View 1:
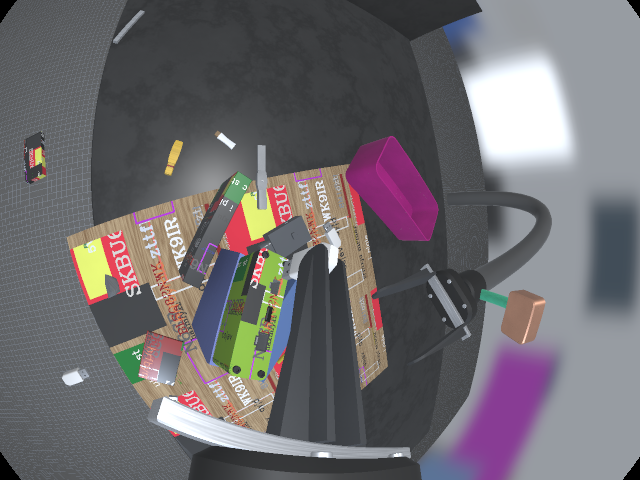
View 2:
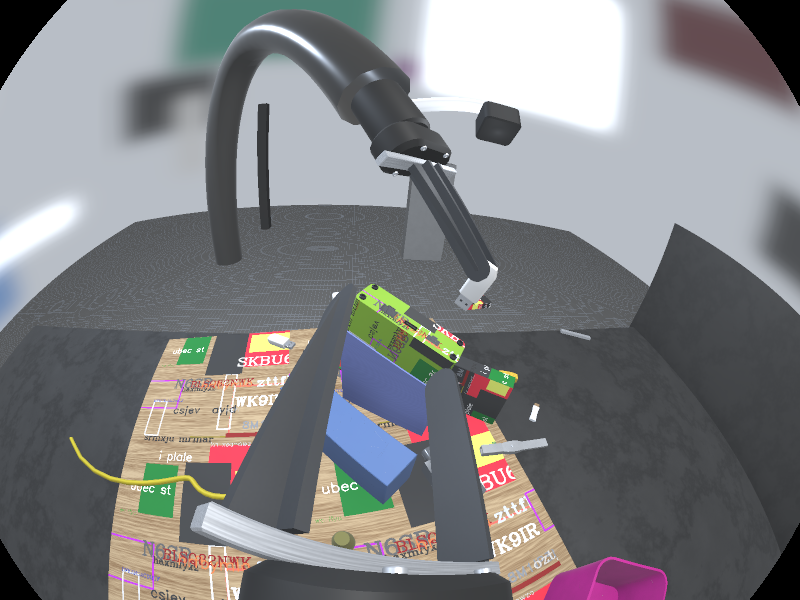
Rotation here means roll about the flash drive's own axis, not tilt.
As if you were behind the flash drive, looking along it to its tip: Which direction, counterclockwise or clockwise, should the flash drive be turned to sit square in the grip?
Clockwise
